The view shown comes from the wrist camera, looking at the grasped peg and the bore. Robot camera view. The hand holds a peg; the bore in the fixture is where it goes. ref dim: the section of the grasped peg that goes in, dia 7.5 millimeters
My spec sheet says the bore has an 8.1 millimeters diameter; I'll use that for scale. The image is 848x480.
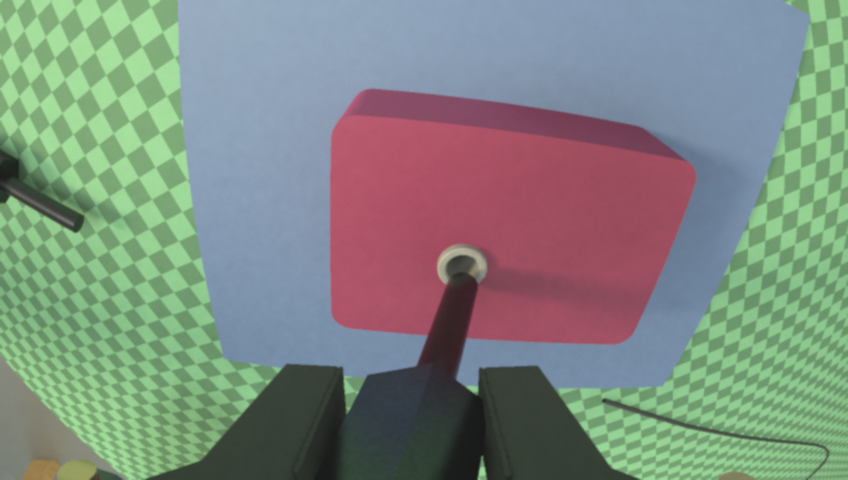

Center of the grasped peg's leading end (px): (462, 286)
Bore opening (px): (462, 270)
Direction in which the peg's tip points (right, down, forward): [0.20, -0.36, 0.91]
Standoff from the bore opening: 4.1 mm
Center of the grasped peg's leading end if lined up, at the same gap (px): (463, 279)
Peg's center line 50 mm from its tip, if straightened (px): (480, 473)
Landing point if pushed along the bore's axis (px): (461, 276)
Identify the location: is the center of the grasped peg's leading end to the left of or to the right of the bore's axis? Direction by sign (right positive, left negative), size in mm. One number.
-0.4
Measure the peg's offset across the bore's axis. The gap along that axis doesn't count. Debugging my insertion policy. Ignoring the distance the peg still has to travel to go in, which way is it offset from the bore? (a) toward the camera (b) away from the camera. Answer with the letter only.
b
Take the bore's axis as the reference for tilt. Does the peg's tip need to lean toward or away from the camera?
It needs to lean toward the camera.
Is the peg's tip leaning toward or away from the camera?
It's leaning away from the camera.
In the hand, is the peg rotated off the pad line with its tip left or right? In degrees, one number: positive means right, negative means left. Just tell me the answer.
+12
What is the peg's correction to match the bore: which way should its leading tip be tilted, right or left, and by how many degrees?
Left, 11 degrees
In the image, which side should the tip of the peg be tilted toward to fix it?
Left
